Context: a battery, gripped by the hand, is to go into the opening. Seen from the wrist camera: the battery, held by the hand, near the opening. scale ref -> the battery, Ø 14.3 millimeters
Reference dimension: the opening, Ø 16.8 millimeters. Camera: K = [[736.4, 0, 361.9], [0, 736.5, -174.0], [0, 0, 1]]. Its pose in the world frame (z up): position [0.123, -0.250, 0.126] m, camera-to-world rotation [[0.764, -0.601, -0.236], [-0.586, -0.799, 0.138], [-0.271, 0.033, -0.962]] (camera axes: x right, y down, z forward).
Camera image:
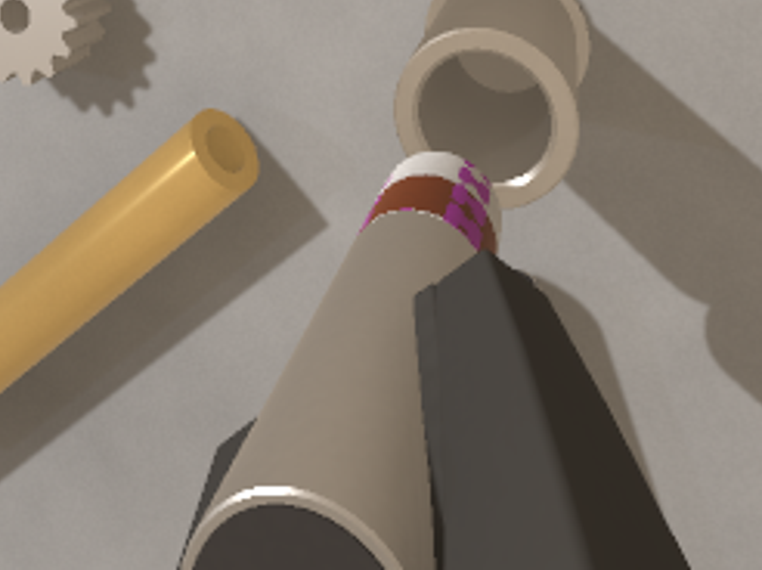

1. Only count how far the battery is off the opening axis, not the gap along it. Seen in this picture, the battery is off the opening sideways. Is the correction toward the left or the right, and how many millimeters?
Toward the right, 1.7 mm
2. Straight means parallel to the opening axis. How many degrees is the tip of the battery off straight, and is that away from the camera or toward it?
5°, away from the camera
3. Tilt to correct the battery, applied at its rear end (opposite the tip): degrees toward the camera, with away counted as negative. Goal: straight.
-5°
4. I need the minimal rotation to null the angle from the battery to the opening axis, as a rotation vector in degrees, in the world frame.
[4, -4, 0]
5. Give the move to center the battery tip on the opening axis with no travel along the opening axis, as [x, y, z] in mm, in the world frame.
[8.3, 4.2, 0.0]
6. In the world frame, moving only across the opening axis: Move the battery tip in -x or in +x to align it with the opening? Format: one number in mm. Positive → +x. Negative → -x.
+8.3
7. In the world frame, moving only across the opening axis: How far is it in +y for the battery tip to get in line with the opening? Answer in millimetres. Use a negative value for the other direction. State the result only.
+4.2
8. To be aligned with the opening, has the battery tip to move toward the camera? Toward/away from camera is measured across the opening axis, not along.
Yes
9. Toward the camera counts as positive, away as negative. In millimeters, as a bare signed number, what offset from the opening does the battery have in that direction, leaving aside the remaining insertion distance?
-9.1
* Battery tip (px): (440, 212)
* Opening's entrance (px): (482, 120)
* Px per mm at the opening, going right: 8.2
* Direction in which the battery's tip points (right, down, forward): [0.25, 0.06, 0.97]
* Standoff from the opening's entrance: 7.5 mm
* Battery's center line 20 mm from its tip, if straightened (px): (404, 328)
